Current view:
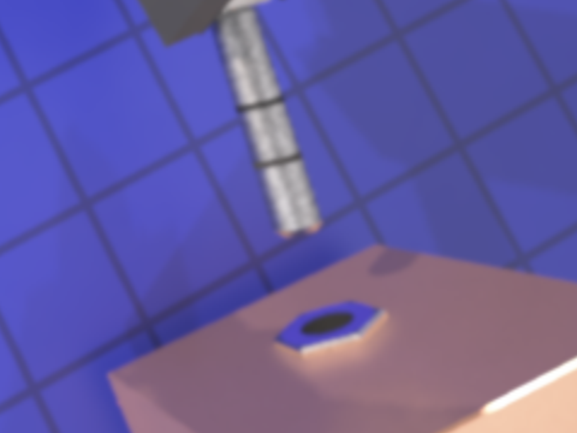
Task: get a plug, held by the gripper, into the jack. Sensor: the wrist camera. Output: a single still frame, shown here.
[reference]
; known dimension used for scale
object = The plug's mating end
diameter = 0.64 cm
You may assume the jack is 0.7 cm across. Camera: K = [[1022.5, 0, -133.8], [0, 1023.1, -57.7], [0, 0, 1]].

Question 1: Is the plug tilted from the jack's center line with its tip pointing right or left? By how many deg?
left, 7°

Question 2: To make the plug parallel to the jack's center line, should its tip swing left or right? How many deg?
right, 7°

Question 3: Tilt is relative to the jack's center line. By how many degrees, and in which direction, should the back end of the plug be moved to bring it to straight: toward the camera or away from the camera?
5°, toward the camera

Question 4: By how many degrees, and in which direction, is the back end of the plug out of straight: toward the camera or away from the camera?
5°, away from the camera
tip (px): [299, 232]
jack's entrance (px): [327, 323]
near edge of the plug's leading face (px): [301, 234]
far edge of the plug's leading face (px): [298, 229]
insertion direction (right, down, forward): [0.38, 0.92, -0.13]
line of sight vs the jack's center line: 71°
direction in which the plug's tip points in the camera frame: [0.24, 0.95, -0.18]

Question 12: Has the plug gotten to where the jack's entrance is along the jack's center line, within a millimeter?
no
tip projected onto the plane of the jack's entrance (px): [338, 318]
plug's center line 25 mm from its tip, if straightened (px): [219, 53]
